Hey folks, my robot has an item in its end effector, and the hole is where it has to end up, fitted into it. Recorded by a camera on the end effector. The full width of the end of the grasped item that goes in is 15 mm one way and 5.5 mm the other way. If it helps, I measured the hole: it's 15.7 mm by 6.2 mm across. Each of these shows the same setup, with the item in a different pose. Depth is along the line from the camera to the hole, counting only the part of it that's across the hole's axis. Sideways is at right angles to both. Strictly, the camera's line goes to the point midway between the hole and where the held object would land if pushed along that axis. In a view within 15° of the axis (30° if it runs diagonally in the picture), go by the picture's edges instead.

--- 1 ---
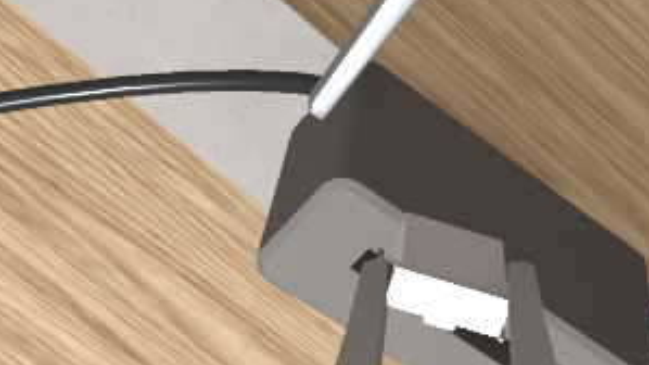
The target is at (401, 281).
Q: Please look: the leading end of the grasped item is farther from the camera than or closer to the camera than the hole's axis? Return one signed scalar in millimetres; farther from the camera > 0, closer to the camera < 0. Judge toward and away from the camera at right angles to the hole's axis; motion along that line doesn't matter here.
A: -10.9
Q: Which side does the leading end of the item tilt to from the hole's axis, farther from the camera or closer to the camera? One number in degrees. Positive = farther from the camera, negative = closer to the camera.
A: 10
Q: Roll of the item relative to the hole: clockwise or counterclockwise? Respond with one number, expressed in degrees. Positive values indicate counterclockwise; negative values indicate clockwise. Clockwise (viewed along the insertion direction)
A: 21
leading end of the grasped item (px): (449, 241)
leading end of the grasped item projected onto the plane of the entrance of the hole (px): (450, 229)

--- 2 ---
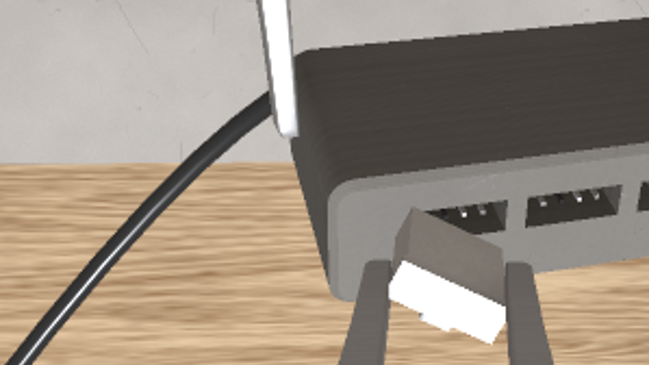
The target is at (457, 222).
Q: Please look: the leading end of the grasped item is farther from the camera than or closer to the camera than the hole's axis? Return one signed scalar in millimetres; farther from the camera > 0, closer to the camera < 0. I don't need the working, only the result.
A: -1.4
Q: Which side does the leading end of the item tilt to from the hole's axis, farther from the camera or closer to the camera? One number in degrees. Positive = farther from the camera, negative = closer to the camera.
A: 18
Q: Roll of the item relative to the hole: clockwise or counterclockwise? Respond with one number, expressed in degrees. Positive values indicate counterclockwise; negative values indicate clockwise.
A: -27
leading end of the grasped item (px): (449, 241)
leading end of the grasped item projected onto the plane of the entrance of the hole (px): (441, 221)

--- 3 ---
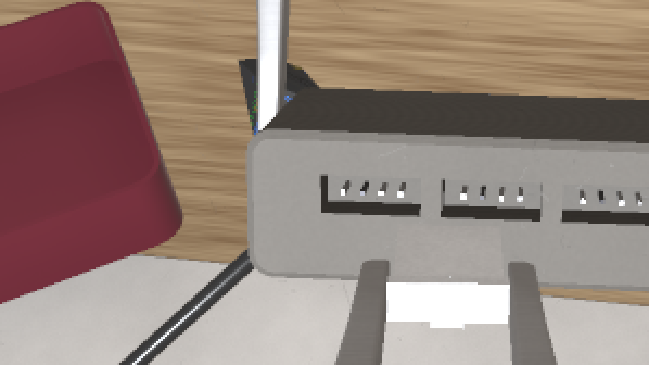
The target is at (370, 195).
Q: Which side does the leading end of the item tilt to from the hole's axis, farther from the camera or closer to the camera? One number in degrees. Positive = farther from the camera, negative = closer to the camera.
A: -8
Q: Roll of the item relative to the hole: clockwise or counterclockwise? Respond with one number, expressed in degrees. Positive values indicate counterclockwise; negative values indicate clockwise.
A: 0
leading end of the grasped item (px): (449, 241)
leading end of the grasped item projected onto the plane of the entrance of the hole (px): (453, 221)

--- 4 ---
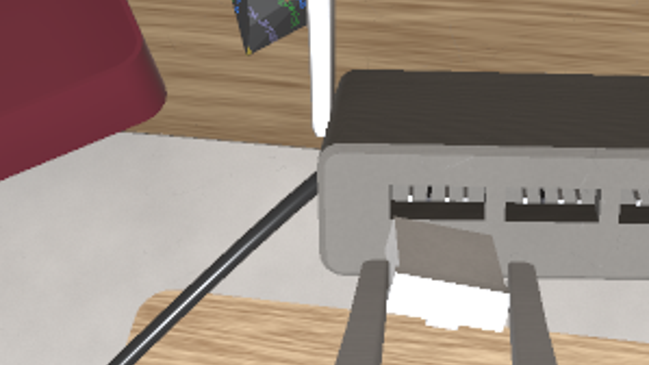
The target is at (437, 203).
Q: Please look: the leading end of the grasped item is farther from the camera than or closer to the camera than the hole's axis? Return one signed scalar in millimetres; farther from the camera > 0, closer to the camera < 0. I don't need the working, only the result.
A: -2.8
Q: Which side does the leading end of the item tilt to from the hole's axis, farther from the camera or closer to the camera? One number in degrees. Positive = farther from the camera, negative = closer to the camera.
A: 0
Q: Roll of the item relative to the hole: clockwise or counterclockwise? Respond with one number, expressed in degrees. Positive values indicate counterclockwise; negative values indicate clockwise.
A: -14
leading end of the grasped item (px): (438, 241)
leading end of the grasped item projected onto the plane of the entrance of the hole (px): (440, 187)

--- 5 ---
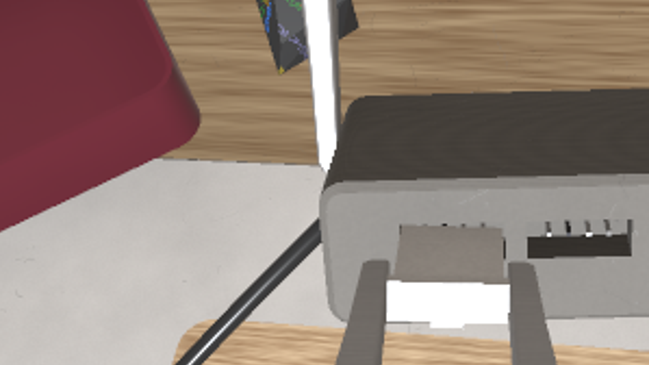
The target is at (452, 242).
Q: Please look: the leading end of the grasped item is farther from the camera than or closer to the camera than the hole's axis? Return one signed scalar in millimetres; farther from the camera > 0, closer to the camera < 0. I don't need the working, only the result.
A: -0.1
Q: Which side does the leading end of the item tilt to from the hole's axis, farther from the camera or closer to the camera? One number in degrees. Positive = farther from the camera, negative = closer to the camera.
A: 1
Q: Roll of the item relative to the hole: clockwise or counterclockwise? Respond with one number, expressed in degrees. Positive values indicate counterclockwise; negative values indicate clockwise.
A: -4
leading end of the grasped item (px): (451, 242)
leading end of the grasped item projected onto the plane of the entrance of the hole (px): (451, 241)

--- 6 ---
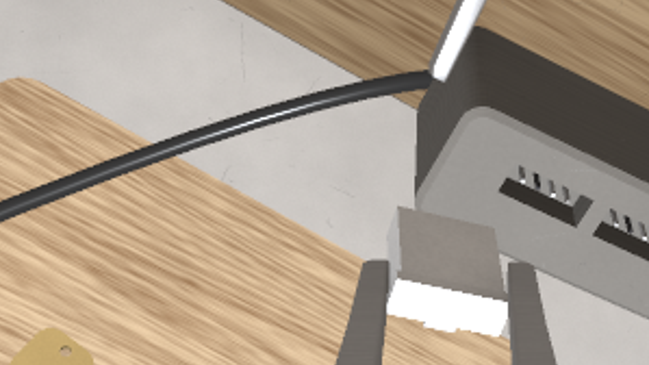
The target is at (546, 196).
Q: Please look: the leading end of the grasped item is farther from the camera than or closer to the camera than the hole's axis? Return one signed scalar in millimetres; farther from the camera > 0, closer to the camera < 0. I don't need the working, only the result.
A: -11.1
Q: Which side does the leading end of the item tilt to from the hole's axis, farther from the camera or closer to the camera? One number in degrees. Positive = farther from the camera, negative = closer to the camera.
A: -5
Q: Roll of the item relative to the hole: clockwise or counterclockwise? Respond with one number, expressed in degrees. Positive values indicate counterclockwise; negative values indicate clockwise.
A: 10
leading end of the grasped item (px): (440, 230)
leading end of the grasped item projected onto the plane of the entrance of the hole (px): (440, 147)

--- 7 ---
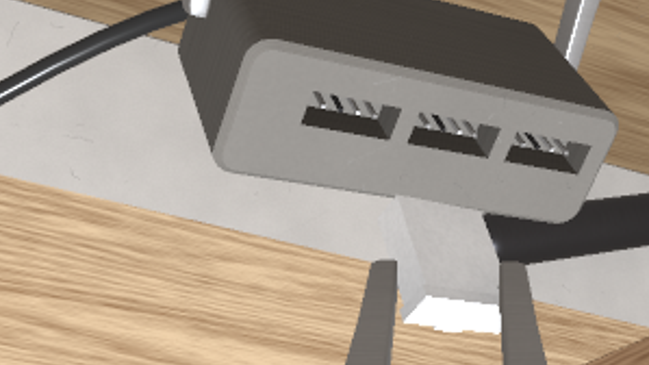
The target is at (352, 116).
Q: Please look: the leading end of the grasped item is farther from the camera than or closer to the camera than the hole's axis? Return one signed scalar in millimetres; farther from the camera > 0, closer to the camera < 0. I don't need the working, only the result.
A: 3.2
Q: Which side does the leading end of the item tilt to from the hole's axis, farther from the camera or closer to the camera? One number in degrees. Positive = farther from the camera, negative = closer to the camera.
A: -15
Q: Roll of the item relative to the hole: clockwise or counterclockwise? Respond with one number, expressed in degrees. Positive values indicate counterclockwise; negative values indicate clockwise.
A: -6
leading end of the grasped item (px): (429, 213)
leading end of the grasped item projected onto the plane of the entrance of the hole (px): (377, 121)
